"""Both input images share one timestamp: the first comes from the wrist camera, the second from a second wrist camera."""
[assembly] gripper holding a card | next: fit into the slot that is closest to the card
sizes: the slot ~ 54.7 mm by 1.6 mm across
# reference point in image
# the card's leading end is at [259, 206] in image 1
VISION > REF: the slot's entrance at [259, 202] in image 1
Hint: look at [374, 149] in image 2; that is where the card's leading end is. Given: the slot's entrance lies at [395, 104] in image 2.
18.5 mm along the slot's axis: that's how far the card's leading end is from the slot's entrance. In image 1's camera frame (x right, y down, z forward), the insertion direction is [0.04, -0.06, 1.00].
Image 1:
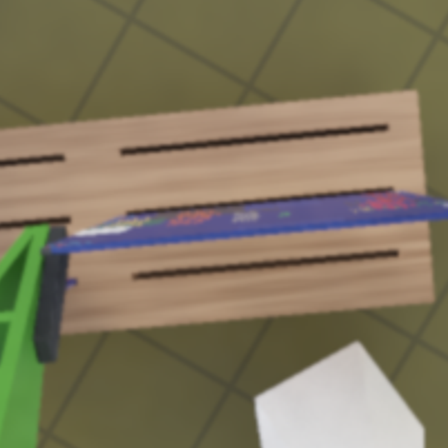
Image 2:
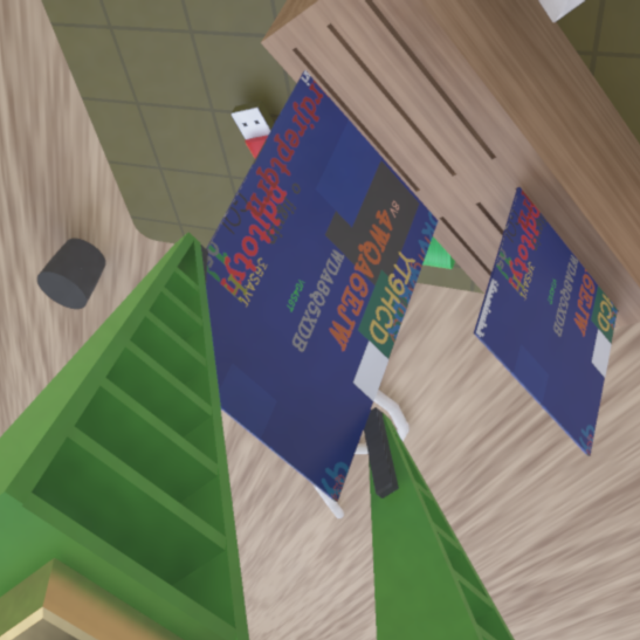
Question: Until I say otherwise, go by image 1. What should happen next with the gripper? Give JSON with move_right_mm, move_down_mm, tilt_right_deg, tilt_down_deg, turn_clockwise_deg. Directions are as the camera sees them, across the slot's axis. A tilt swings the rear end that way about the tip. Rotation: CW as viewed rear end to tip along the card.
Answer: {"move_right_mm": 0.0, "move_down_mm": 0.0, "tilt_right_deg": 0, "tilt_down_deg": 0, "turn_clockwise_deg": 0}
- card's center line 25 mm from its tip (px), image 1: [259, 211]
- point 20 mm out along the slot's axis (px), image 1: [259, 206]
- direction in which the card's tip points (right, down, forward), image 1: [0.05, -0.06, 1.00]
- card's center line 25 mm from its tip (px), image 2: [344, 218]
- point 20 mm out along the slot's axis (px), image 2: [372, 153]
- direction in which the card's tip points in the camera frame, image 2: [0.37, -0.78, 0.51]
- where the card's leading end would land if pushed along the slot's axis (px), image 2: [395, 103]
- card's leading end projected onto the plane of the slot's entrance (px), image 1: [259, 202]
